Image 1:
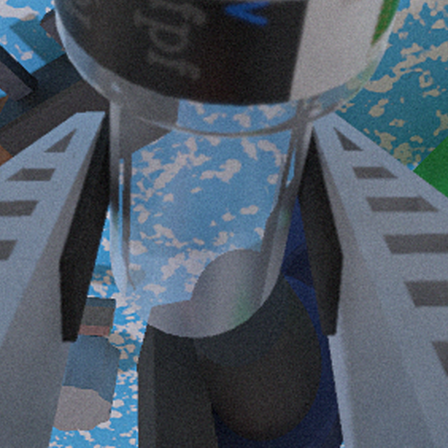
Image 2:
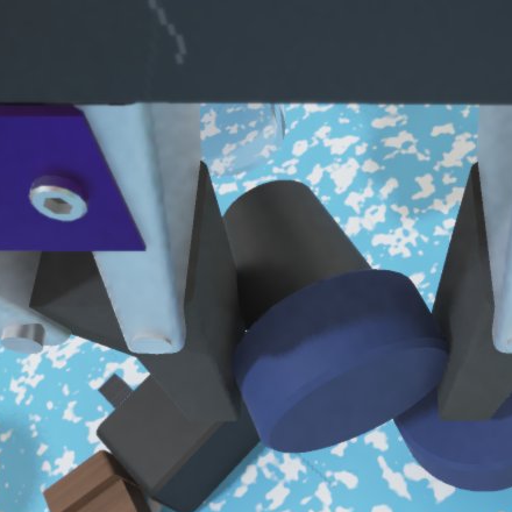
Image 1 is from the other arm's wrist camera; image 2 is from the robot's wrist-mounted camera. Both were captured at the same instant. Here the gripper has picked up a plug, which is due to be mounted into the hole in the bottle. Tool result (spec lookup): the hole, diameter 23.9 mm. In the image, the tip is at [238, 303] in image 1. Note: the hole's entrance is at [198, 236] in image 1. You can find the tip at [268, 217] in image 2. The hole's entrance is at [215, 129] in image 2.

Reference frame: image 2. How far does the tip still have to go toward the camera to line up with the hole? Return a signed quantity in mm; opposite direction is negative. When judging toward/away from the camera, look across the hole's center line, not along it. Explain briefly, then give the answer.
Image 2: tip at [268, 217], hole at [215, 129]
Image 1: tip at [238, 303], hole at [198, 236]
Let g be the gap along the axis, d the offset away from image 2's camera, and s the offset to the right in image 2
s ≈ 8.9 mm
In image 2 it looks 14.9 mm out along the axis: 0.71 g + 0.7 d - 0.03 s = 14.9
In image 1 it looks 9.5 mm out along the axis: 0.52 g - 0.79 d - 0.33 s = 9.5
Solving: g = 22.4 mm, d = -1.0 mm
Final answer: -1.0
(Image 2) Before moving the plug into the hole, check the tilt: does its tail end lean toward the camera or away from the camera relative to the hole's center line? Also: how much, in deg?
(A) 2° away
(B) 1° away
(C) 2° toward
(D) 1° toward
C
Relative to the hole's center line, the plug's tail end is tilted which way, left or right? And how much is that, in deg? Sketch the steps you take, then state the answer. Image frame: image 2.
Tip at [268, 217]
30 mm back along its center line: [336, 354]
If it were straight, that would be at [280, 368]
The difference has a component of 56.6 px right
At about 6.18 px/mm, that's 56.6 / 6.18 = 9.2 mm
Its tail end leans asin(9.2 / 30) = 18° that way, so its tip points left
Final answer: right, 18°
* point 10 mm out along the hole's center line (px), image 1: [193, 273]
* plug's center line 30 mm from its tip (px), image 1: [267, 370]
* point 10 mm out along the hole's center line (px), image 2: [216, 168]
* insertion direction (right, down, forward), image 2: [-0.12, -0.90, 0.43]
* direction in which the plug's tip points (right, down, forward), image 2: [-0.42, -0.82, 0.39]
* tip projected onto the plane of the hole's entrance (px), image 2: [261, 124]
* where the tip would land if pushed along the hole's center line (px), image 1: [252, 226]
